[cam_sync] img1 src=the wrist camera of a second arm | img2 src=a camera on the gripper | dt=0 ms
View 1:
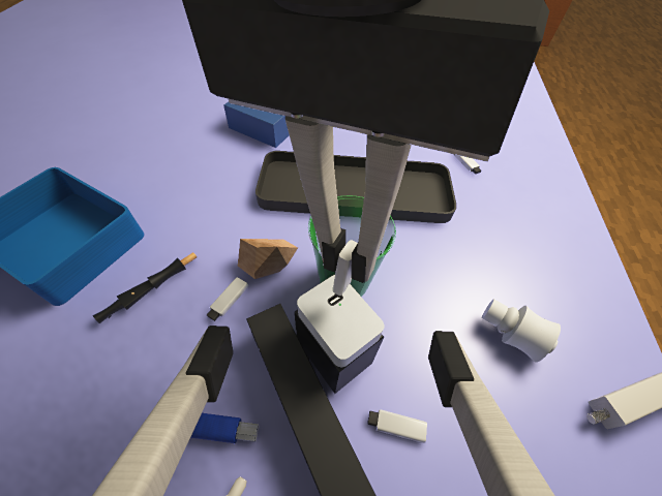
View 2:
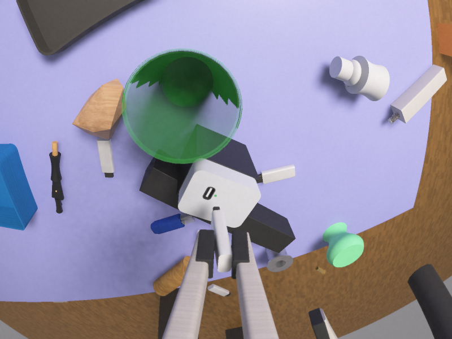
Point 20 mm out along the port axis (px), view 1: (336, 285)

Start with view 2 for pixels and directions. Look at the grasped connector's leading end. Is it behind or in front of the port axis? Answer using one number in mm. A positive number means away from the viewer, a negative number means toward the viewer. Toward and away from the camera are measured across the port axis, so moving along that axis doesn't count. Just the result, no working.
2

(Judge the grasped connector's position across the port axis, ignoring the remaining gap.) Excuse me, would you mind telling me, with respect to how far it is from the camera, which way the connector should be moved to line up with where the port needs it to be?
Nearer the camera
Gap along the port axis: 19 mm

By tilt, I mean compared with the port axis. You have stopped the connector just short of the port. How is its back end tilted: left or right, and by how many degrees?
Right, 2°

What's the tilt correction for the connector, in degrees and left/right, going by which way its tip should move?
2° right
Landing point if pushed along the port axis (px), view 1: (338, 303)
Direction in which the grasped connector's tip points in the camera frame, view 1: [-0.11, 0.62, 0.78]

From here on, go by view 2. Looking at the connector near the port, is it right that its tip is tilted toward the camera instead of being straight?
No

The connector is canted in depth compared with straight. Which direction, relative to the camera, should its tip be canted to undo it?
Toward the camera

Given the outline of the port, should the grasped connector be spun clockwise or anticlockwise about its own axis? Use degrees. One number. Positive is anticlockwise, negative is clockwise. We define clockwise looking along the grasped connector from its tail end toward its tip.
-22

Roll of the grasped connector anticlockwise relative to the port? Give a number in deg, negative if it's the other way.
22
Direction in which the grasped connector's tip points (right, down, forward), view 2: [-0.14, -0.46, 0.88]
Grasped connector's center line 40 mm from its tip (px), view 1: (348, 256)
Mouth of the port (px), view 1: (335, 299)
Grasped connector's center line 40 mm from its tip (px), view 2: (223, 255)
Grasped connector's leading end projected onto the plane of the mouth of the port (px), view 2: (214, 195)
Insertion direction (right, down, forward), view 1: [-0.05, 0.59, 0.81]
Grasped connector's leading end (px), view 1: (340, 291)
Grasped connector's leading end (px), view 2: (215, 212)
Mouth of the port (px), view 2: (208, 193)

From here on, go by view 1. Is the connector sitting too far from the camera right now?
No
